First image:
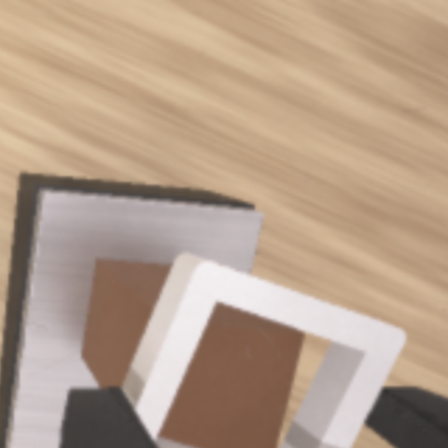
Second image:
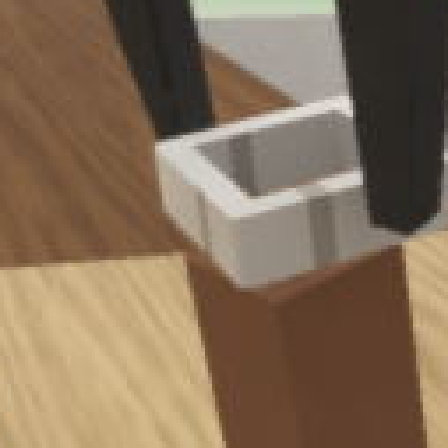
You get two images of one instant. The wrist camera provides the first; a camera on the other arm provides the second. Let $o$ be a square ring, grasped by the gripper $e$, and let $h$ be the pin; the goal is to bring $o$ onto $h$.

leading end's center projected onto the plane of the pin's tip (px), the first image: (224, 376)
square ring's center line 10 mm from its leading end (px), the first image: (256, 401)
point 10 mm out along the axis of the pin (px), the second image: (281, 184)
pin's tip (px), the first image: (220, 394)
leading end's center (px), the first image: (232, 383)
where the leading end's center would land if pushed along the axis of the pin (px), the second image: (308, 240)

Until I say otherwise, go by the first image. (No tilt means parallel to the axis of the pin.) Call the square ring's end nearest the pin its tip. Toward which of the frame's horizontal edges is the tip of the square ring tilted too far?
Toward the bottom edge

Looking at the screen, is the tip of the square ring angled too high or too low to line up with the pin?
Too low
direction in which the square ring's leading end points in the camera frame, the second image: [0.09, 0.91, 0.41]

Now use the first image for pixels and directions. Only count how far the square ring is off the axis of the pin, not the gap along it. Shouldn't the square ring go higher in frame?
No
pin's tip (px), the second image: (291, 248)
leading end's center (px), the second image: (304, 216)

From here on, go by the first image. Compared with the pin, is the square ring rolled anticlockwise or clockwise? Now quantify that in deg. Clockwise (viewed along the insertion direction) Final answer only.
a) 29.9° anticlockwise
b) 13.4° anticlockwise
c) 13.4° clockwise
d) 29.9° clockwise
c

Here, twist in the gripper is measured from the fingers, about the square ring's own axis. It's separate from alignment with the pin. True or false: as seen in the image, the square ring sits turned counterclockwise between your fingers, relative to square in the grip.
False

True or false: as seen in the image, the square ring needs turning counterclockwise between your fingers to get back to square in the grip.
True
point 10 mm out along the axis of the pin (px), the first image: (241, 415)
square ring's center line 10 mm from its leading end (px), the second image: (297, 151)
